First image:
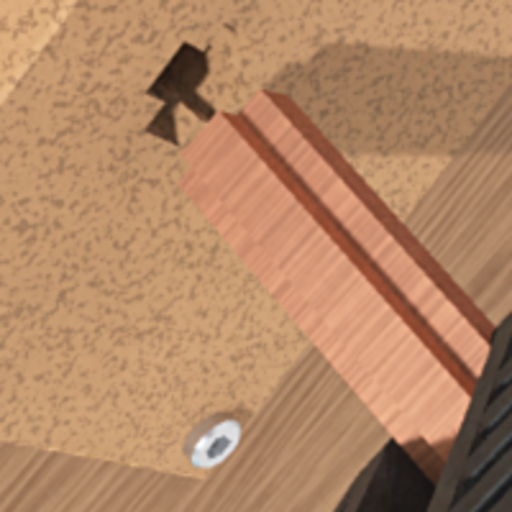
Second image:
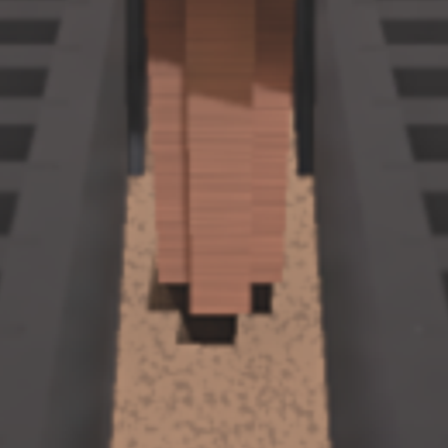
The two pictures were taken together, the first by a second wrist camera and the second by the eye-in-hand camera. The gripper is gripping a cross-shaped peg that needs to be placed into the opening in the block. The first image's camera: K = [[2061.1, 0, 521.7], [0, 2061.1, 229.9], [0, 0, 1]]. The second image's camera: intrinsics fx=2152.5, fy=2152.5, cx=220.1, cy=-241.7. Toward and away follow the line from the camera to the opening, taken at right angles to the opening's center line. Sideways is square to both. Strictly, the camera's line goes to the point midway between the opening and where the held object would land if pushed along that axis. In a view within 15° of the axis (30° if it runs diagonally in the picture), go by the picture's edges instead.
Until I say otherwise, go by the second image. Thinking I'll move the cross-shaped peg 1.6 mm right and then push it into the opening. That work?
Not yet. That move goes the wrong way. Tilt the cross-shaped peg's rear end 10 deg left and 4 deg towards the camera, pivoting on its leading end. Turn it 5 deg clockwise, as seen from its rear end. Move the cross-shaped peg 1.6 mm left. Then slide it straight in.
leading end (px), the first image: (233, 139)
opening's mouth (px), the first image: (201, 86)
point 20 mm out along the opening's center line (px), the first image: (351, 221)
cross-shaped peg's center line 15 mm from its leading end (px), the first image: (342, 264)
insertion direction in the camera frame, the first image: [-0.68, -0.58, 0.44]
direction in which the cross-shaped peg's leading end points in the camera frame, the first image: [-0.64, -0.70, 0.31]
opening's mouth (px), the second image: (211, 283)
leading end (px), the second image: (220, 256)
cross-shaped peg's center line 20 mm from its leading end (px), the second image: (220, 136)
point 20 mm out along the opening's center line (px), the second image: (177, 195)
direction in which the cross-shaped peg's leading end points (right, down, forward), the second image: [0.00, 0.67, 0.74]
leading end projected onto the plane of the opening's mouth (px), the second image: (229, 280)
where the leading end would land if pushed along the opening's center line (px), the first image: (192, 102)
